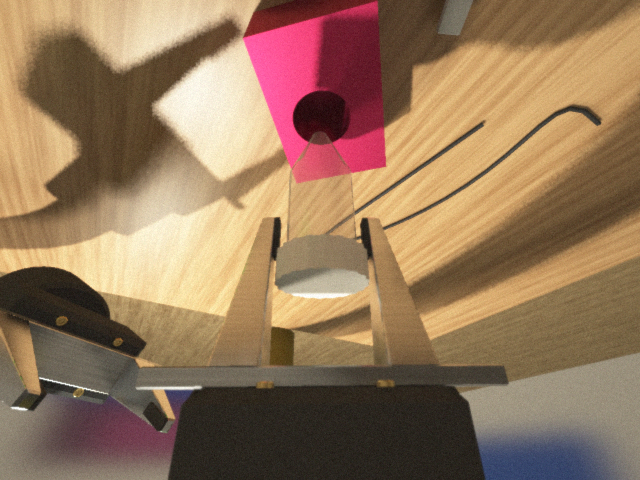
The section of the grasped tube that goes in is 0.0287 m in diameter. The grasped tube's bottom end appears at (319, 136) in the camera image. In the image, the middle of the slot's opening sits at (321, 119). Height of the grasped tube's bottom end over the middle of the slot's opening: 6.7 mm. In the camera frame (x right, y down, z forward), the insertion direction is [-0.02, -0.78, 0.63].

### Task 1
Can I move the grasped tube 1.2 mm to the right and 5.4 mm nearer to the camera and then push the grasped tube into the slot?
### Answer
Not yet. Swing the grasped tube's rear end 10.8° nearer to the camera, pivoting on its tip. Then make that move, and slide it straight in.
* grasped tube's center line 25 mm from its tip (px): (320, 175)
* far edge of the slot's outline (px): (322, 144)
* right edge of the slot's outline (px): (350, 118)
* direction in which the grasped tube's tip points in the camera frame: [-0.01, -0.88, 0.47]
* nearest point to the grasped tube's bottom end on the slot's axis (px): (321, 126)
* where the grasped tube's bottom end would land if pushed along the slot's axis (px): (319, 129)
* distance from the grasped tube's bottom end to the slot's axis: 5.6 mm
